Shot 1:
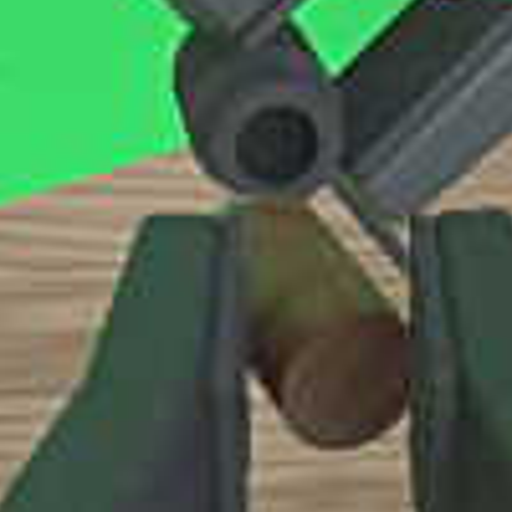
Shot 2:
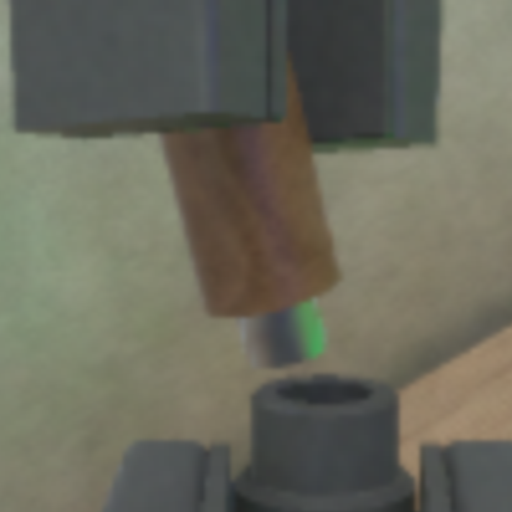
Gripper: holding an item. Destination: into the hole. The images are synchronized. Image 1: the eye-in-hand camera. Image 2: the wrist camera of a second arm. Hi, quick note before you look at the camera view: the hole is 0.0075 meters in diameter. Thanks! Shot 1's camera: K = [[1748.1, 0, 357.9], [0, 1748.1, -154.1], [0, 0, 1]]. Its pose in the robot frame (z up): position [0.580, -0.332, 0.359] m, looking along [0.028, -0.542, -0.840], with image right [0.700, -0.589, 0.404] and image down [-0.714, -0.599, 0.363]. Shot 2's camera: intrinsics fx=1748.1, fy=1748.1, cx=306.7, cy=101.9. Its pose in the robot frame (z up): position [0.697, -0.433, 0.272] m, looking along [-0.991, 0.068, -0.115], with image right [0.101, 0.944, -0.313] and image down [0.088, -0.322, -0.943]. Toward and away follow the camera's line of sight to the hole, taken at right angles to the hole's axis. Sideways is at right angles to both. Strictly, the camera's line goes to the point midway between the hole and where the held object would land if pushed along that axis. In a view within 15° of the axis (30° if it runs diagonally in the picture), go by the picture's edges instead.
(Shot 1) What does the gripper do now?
Tilt the item's back end 9° to the left and 11° toward the viewer, pivoting on its tip. Move the item 6 mm to the right and 5 mm toward the viewer. Then push it straight in.
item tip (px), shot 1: (240, 227)
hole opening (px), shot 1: (278, 146)
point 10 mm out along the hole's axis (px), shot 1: (296, 184)
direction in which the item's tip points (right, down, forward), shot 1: [-0.40, -0.27, 0.88]
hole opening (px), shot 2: (325, 391)
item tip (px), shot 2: (287, 354)
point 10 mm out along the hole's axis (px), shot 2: (325, 269)
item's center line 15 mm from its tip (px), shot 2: (246, 185)
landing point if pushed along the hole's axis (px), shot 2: (287, 370)
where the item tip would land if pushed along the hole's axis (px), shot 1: (238, 222)
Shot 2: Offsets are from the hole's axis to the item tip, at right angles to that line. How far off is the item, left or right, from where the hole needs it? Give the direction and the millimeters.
3 mm left
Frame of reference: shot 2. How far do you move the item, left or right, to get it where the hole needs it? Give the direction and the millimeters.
3 mm right
